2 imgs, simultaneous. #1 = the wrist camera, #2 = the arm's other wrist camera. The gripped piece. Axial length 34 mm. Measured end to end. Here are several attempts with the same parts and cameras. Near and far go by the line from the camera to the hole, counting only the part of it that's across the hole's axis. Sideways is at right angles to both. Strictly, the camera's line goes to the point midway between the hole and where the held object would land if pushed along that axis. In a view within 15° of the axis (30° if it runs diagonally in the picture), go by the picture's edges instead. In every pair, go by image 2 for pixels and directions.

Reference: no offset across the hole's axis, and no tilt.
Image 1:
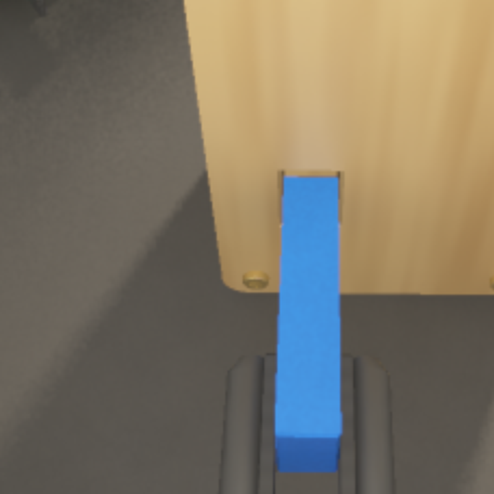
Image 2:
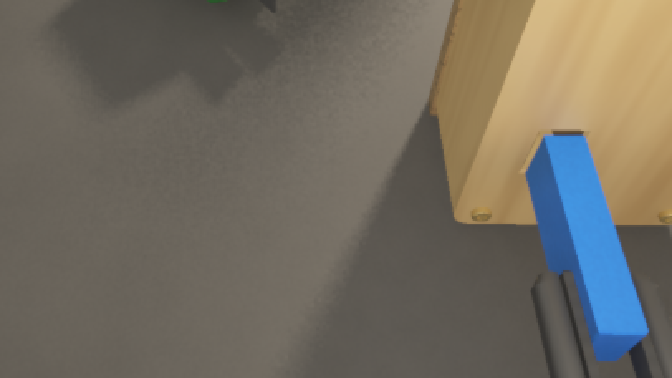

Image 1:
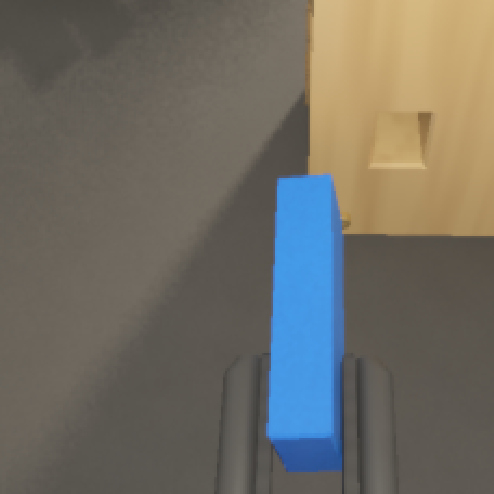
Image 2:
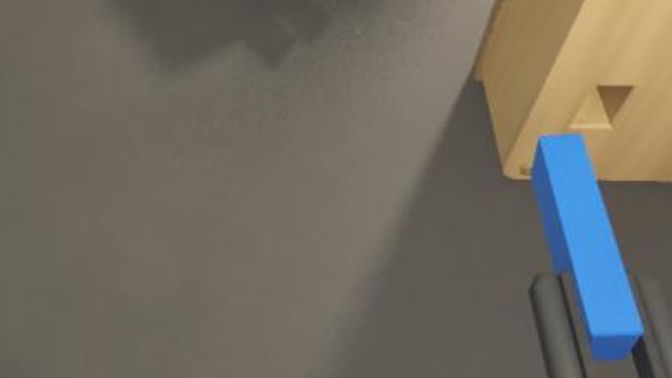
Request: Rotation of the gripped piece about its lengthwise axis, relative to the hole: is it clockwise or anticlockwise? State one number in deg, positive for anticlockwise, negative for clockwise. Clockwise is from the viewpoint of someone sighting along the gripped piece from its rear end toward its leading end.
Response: 9
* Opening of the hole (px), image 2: (603, 107)

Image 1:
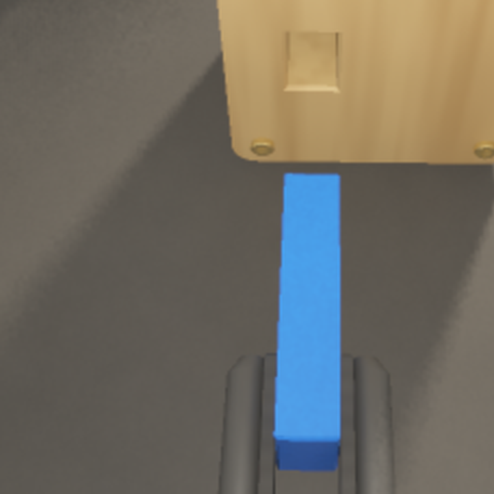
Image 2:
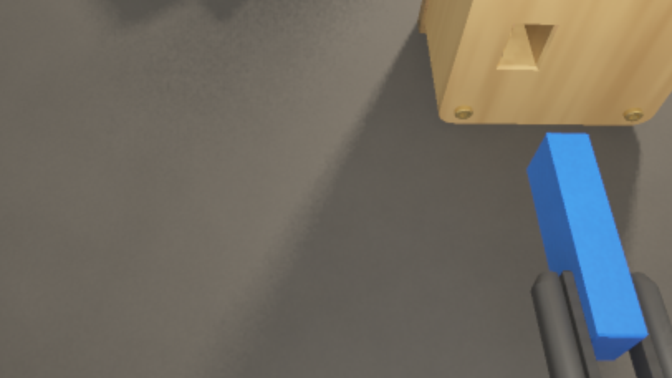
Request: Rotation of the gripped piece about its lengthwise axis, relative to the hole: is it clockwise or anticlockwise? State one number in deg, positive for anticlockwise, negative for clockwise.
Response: 0
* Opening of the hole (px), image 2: (526, 48)

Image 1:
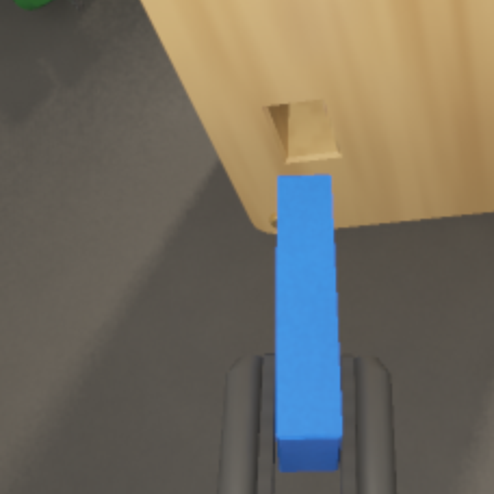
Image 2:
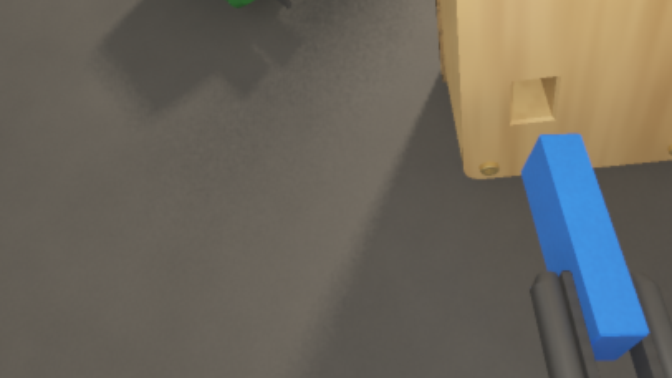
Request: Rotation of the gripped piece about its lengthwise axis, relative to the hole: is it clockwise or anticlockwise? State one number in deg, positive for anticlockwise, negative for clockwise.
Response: -12
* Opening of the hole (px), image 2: (534, 101)

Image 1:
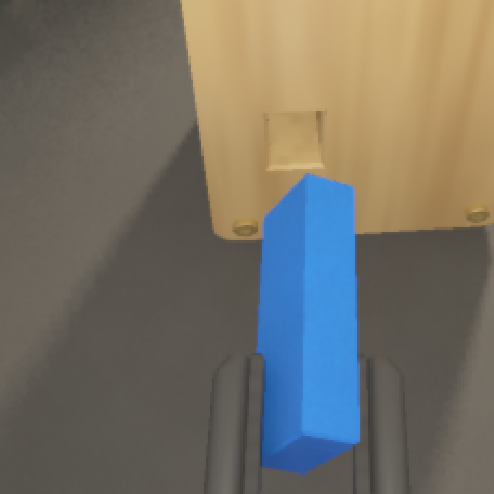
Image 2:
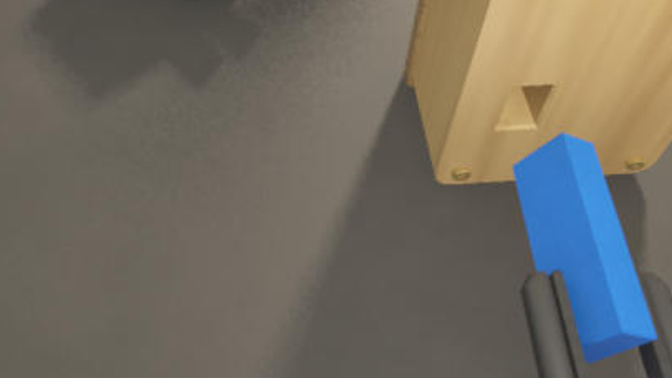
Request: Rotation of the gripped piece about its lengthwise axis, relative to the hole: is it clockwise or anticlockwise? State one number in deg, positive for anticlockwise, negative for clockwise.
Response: -28
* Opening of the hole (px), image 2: (525, 108)

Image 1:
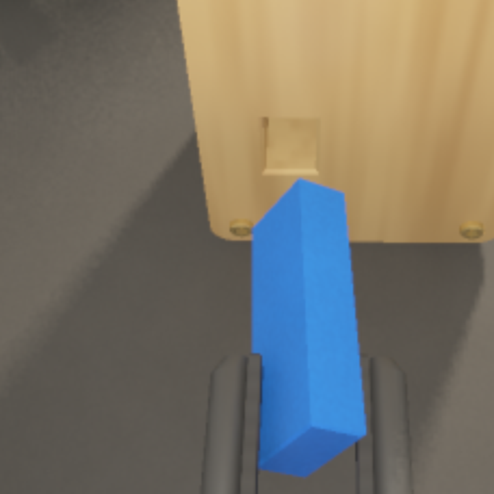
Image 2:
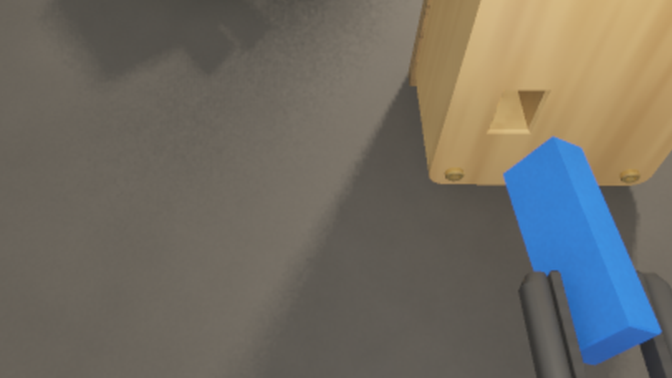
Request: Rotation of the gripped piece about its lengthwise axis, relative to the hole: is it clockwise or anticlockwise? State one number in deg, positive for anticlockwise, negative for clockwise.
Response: -31
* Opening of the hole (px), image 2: (517, 112)
